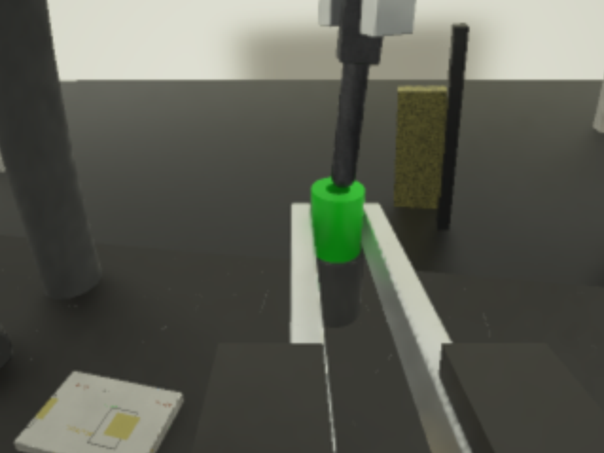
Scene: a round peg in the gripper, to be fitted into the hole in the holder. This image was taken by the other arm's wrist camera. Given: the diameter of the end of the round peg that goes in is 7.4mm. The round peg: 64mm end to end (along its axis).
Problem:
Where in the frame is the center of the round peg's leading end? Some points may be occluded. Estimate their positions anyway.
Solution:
(341, 187)
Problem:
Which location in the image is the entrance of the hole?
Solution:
(338, 188)
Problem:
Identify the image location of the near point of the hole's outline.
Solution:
(337, 194)
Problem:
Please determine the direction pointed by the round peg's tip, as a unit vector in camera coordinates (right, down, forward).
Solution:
[-0.07, 0.94, 0.33]
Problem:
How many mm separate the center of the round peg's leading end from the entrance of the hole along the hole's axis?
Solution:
2 mm
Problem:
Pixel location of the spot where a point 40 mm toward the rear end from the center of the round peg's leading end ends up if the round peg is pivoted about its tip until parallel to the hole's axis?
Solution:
(348, 52)
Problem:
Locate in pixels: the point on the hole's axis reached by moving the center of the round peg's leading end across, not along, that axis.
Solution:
(338, 182)
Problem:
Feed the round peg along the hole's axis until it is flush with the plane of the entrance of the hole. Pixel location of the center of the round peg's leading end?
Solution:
(341, 193)
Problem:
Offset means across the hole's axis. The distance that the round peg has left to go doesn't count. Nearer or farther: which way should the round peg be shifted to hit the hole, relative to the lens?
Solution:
Farther
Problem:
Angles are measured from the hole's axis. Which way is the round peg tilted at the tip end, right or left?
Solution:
Left
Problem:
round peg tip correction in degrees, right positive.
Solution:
4
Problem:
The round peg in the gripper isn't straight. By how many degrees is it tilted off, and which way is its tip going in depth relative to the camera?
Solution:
5°, tip toward the camera
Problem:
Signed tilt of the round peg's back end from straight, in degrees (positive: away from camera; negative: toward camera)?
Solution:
+5°
